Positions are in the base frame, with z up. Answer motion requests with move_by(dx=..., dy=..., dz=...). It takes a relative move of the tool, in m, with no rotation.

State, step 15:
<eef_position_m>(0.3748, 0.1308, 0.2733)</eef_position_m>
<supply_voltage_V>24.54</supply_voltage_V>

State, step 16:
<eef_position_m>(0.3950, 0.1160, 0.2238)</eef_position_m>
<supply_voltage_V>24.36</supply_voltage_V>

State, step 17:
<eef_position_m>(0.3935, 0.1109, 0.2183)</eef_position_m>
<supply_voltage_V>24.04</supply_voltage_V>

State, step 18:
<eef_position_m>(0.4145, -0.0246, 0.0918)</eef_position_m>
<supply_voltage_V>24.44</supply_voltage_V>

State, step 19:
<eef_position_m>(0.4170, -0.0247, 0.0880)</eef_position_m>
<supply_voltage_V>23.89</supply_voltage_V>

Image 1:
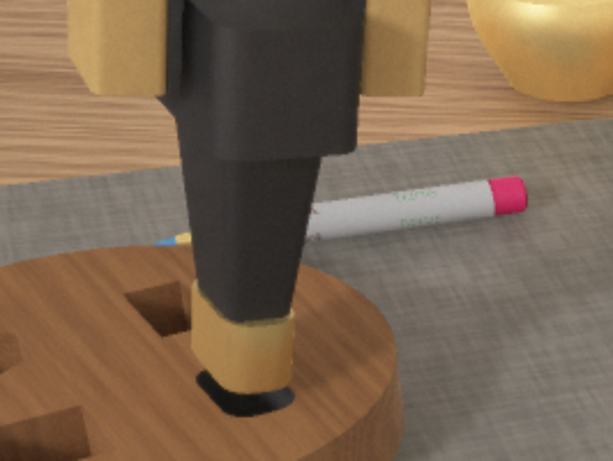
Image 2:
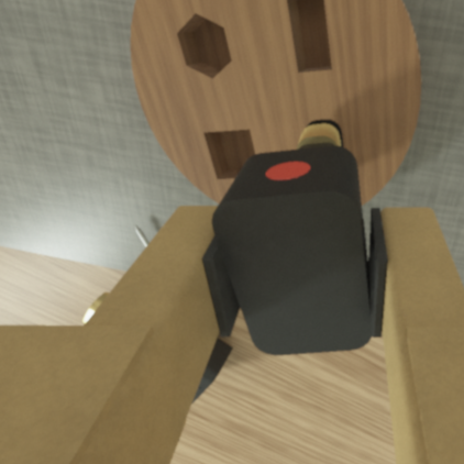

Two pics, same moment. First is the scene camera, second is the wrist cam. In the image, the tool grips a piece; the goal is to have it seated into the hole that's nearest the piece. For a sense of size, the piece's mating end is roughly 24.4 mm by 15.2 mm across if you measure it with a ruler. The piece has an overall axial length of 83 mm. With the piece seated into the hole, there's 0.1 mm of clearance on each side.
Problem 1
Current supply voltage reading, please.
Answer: 23.89 V
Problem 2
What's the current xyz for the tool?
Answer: (0.4170, -0.0247, 0.0880)
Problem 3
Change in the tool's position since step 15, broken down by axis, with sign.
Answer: (0.0422, -0.1555, -0.1853)
